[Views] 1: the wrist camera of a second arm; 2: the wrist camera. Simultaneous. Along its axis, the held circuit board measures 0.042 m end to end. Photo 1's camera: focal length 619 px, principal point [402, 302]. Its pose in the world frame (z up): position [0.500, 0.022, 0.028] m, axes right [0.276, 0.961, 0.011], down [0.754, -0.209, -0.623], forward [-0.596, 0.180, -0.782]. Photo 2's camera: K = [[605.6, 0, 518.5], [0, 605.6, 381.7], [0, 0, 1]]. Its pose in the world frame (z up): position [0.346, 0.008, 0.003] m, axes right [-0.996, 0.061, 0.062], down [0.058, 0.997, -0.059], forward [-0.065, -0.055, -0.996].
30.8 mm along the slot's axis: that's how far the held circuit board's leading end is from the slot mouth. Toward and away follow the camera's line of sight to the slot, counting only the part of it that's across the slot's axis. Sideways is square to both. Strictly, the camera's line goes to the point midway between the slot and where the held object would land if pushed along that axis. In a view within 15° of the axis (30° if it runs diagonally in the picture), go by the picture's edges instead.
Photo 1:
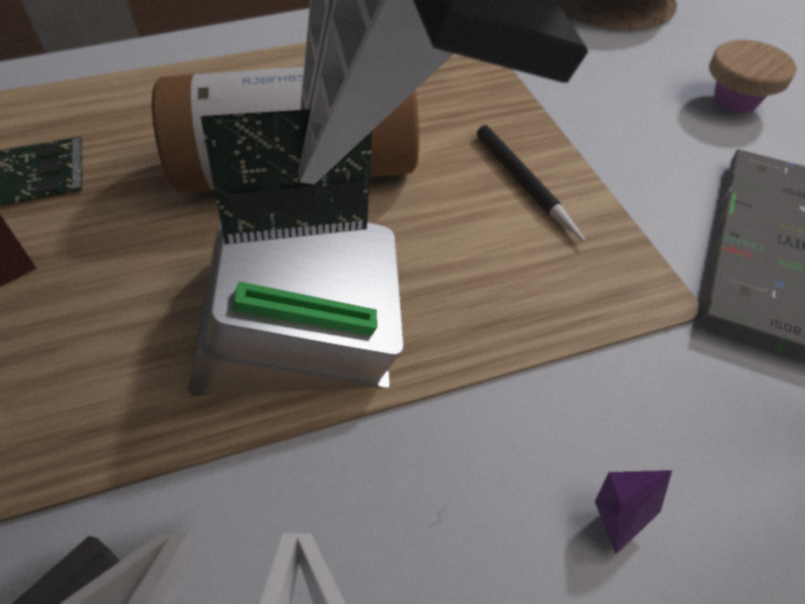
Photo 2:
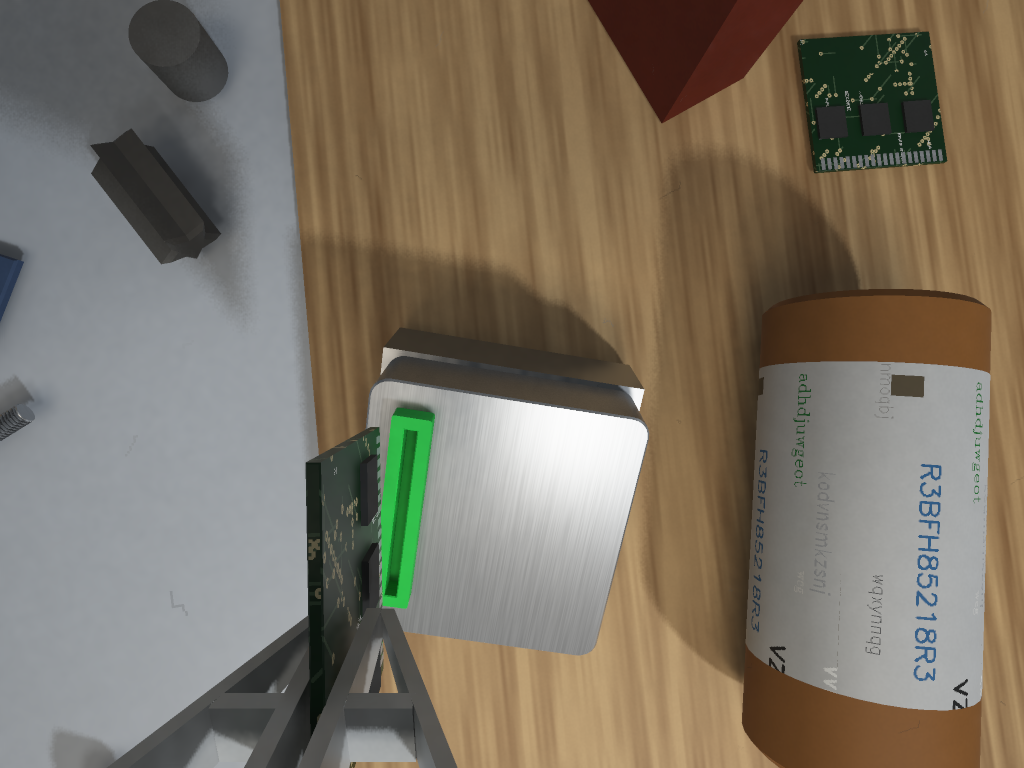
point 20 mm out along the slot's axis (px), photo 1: [327, 268]
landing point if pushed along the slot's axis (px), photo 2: [407, 469]
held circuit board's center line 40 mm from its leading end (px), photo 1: [289, 119]
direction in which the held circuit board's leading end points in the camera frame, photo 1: [-0.08, 0.65, 0.76]
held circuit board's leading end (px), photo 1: [297, 235]
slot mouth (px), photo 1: [310, 305]
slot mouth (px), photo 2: [399, 517]
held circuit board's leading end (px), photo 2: [377, 547]
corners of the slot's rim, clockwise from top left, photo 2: [404, 429], [417, 431], [396, 597], [384, 595]
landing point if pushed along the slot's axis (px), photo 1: [273, 297]
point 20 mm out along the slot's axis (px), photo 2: [381, 570]
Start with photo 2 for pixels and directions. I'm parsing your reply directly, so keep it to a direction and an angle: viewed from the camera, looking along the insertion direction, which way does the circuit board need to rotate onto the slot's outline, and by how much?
clockwise 9.6°
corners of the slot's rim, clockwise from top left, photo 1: [246, 289], [369, 313], [370, 320], [245, 296]
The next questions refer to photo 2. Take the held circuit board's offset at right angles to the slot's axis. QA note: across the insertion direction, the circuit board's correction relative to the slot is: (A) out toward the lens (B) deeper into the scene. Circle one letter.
B
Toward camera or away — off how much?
12.3 mm toward the camera.
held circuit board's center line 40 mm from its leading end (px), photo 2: [321, 653]
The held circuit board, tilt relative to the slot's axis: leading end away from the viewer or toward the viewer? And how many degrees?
away, 17.6°
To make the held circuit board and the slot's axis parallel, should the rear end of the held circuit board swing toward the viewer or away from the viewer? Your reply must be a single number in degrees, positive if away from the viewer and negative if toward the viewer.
17.6
